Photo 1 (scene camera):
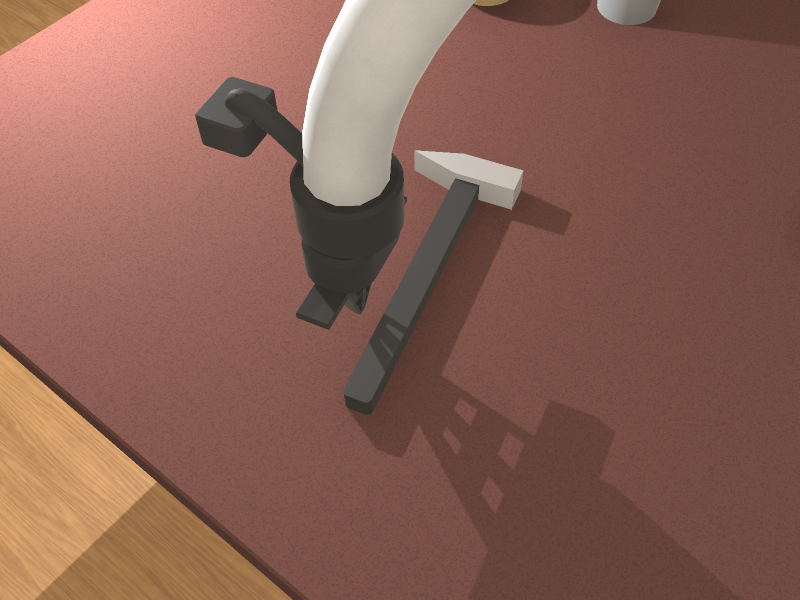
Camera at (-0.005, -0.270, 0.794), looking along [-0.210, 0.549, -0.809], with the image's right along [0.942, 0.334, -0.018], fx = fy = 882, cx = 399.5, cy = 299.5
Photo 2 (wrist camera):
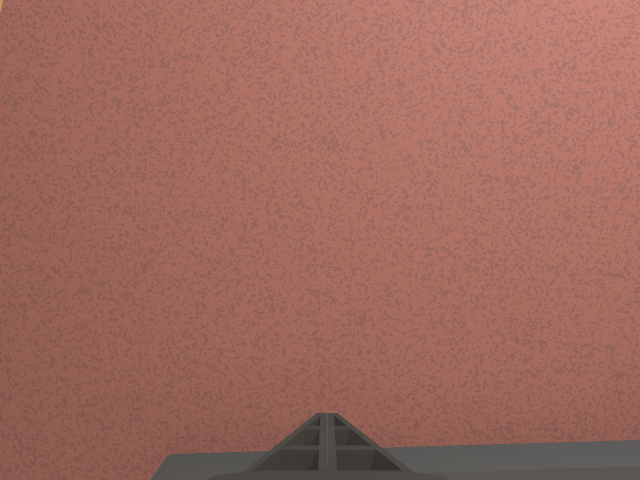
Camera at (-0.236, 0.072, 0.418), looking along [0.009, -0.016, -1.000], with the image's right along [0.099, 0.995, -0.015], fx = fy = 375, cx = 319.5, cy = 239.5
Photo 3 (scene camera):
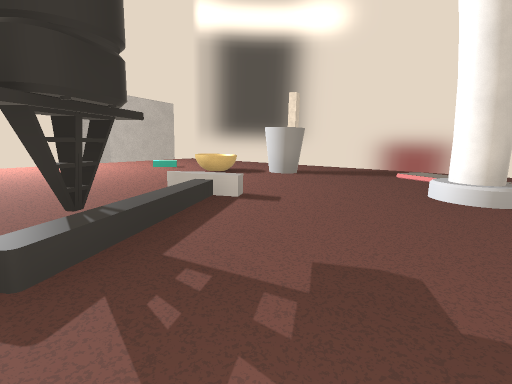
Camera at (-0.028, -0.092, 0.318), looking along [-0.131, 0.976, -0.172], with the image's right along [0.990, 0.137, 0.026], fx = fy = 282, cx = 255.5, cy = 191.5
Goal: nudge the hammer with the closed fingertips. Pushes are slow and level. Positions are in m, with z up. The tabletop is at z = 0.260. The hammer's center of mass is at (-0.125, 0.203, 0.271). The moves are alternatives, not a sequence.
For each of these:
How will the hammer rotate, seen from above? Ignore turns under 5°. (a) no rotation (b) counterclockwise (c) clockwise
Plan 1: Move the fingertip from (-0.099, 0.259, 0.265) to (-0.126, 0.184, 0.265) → c
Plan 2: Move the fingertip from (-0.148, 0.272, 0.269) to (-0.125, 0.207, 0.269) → a
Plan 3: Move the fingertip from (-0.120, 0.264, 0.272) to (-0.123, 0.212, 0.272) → a
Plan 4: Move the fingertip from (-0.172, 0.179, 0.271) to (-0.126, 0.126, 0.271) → b
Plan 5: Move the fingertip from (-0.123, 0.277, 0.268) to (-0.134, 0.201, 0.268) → b
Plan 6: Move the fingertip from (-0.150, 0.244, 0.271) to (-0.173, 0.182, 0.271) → b
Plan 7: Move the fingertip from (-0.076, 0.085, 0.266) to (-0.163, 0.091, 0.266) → c
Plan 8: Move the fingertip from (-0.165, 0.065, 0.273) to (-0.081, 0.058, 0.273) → b
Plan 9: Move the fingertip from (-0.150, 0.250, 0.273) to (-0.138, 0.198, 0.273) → b
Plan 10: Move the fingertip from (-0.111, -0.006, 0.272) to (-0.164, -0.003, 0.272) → c
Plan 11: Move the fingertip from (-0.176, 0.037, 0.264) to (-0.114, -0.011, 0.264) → b
